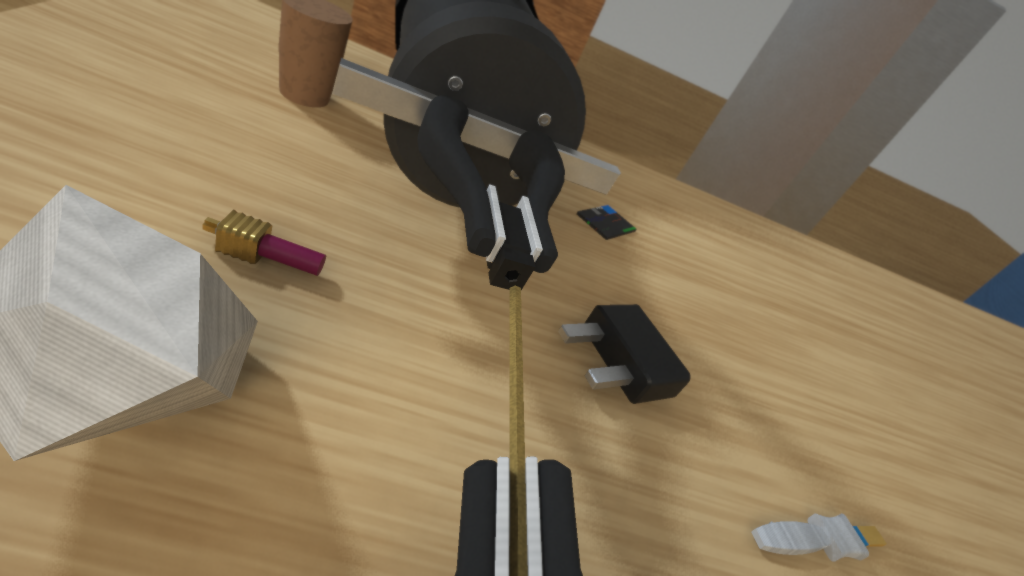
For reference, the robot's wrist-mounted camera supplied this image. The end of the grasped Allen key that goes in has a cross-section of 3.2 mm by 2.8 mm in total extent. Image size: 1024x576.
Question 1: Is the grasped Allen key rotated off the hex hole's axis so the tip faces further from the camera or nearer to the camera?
further

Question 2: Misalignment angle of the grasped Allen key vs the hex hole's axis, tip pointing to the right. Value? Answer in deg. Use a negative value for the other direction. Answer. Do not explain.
7
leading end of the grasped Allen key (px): (515, 289)
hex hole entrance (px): (512, 276)
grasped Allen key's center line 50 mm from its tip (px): (517, 469)
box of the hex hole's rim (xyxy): [506, 271, 519, 281]
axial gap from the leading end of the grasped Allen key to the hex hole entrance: 5.2 mm
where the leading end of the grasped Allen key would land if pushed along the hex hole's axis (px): (512, 276)
